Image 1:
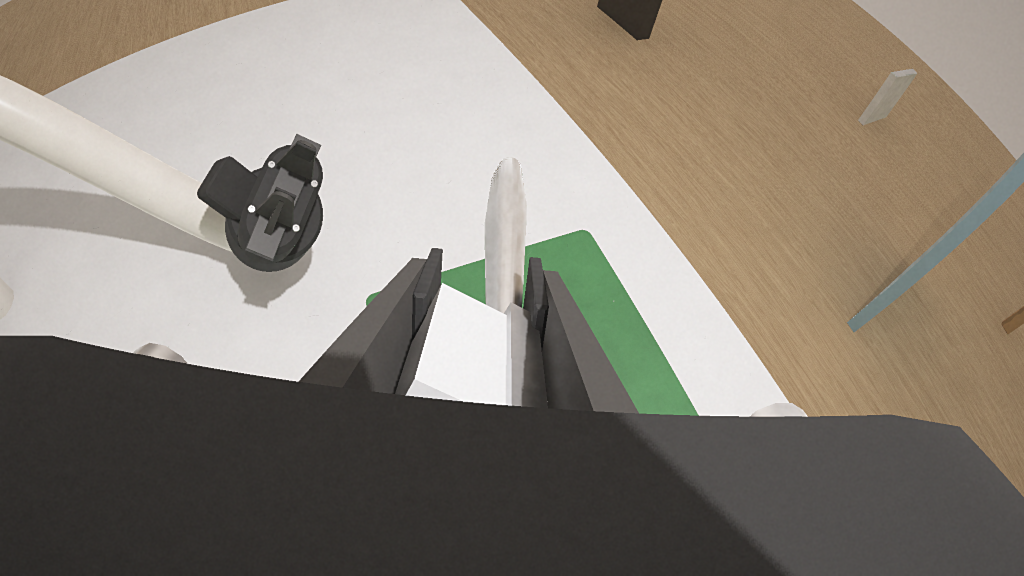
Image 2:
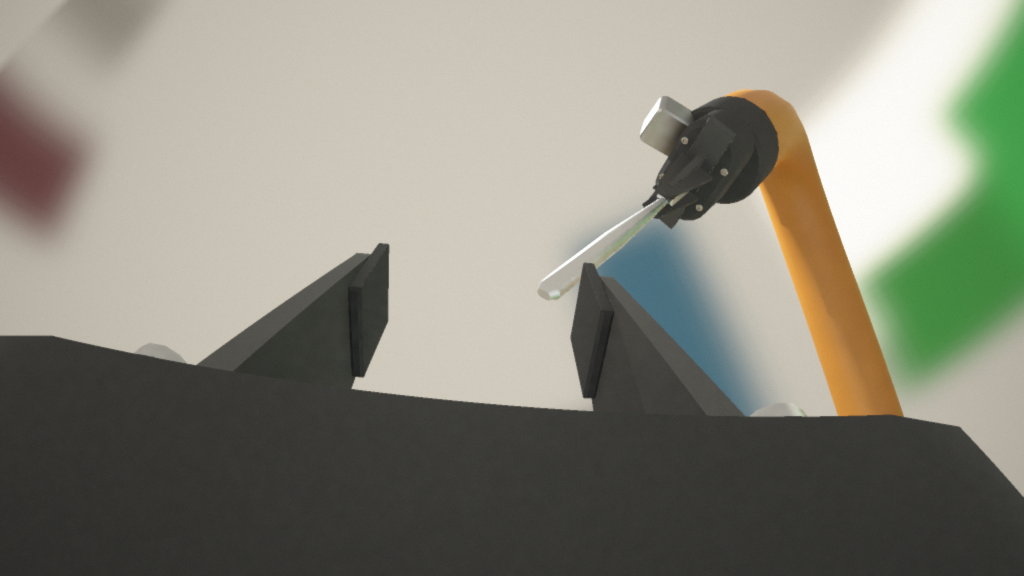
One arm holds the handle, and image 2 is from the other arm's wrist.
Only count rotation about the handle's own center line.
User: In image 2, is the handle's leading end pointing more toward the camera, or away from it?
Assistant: Toward
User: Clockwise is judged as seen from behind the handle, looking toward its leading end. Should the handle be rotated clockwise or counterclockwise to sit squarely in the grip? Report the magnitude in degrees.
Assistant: Counterclockwise, 23°
